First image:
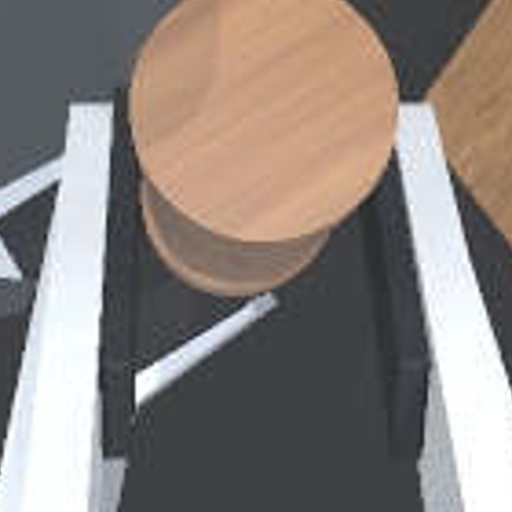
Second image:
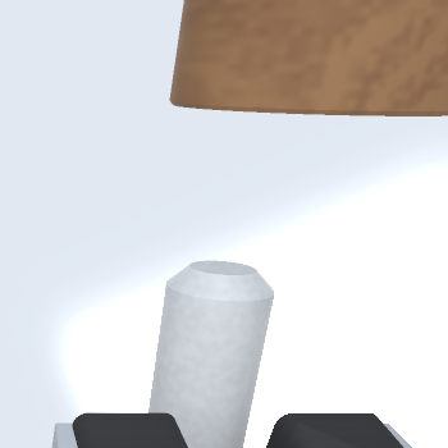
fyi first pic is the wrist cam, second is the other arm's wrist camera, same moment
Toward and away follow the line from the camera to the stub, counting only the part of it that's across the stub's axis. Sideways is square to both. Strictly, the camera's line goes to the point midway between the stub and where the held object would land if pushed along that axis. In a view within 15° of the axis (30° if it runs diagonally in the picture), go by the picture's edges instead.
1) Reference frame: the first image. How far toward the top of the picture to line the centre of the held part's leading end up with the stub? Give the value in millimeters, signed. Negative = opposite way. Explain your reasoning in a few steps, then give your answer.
Leading end at (235,205), stub at (236,180)
Gap along the axis ≈ 13.1 mm
Pushed straight on, it lands at (230,217)
Its miss has a component of 36.5 px toward the bottom of the picture
Scale that way ≈ 8.2 px/mm
Offset = 36.5 / 8.2 = 4.5 mm
Final answer: 4.5
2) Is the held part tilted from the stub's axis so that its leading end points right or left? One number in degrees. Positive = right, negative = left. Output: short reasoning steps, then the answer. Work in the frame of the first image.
Leading end at (235,205)
50 mm back along its center line: (248,158)
If it were straight, that would be at (260,145)
The difference has a component of 11.6 px left
At about 11.31 px/mm, that's 11.6 / 11.31 = 1.0 mm
Its back end leans asin(1.0 / 50) = 1° that way, so its leading end points right
Final answer: 1
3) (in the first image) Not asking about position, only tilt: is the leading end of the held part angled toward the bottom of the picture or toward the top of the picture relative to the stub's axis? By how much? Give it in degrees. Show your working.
Leading end at (235,205)
50 mm back along its center line: (248,158)
If it were straight, that would be at (260,145)
The difference has a component of 13.2 px toward the bottom of the picture
At about 11.23 px/mm, that's 13.2 / 11.23 = 1.2 mm
Its back end leans asin(1.2 / 50) = 1° that way, so its leading end points toward the top of the picture
Final answer: 1° up
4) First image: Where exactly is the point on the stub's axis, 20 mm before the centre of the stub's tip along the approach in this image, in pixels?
(244,159)
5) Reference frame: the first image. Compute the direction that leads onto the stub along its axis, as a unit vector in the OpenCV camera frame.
[-0.02, 0.18, 0.98]
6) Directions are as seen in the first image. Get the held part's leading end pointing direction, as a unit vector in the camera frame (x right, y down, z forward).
[0.00, 0.15, 0.99]
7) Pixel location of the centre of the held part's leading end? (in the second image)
(310,108)
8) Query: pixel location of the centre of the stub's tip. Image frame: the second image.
(222,267)
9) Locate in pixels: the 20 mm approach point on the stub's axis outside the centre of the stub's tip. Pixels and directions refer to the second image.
(266,9)
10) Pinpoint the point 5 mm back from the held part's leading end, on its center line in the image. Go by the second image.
(327,34)
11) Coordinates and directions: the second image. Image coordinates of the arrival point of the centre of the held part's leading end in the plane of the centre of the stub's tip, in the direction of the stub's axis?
(276,276)
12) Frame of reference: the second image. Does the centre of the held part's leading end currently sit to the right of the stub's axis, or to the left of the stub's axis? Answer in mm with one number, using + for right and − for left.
4.3
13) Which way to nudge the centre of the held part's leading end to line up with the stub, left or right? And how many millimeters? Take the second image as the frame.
4.3 mm left
